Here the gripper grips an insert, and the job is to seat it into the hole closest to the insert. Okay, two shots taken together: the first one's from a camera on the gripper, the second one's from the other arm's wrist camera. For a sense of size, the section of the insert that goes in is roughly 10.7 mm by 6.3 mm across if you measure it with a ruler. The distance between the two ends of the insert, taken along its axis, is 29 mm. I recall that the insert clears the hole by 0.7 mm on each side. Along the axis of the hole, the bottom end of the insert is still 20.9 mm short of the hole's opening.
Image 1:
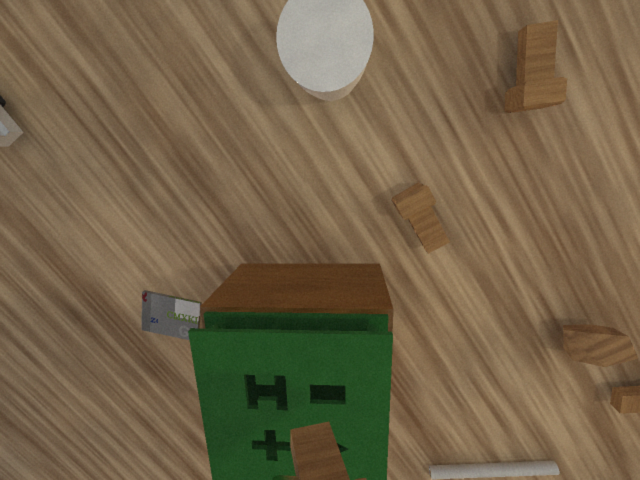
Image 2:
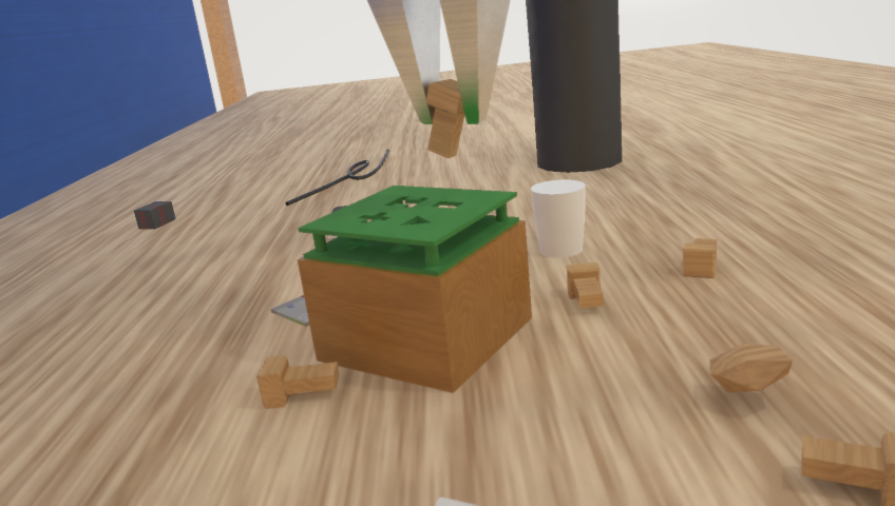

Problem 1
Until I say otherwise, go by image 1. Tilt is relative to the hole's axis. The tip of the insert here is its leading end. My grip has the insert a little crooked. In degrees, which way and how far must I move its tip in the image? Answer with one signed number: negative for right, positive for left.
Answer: -19°
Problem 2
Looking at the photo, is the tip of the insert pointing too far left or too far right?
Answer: It's pointing too far left.
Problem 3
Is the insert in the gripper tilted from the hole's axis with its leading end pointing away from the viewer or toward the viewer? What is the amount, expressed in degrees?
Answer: away, 4 degrees
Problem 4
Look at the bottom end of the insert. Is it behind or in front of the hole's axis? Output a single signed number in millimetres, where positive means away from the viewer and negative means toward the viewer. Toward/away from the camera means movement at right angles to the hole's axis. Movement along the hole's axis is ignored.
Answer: -5
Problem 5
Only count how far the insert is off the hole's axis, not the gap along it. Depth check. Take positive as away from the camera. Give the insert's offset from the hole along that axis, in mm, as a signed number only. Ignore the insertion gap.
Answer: -5
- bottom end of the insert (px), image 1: [310, 435]
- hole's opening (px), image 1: [327, 394]
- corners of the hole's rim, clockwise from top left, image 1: [309, 384], [345, 385], [345, 404], [309, 403]
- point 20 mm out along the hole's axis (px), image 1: [323, 447]
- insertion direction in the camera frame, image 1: [0.07, -0.28, 0.96]
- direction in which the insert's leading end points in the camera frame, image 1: [-0.26, -0.24, 0.93]
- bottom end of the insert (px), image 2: [441, 152]
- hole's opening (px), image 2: [447, 204]
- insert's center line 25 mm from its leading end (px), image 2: [453, 95]
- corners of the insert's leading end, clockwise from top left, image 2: [427, 149], [435, 147], [456, 155], [447, 158]
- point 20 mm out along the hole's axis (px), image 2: [442, 158]
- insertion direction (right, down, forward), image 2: [0.10, 0.93, 0.34]
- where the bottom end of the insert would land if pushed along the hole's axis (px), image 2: [447, 200]
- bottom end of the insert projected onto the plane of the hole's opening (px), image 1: [317, 381]
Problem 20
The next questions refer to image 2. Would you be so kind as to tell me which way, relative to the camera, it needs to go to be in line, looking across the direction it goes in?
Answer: Toward the camera
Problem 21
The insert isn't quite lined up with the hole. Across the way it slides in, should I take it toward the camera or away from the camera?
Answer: toward
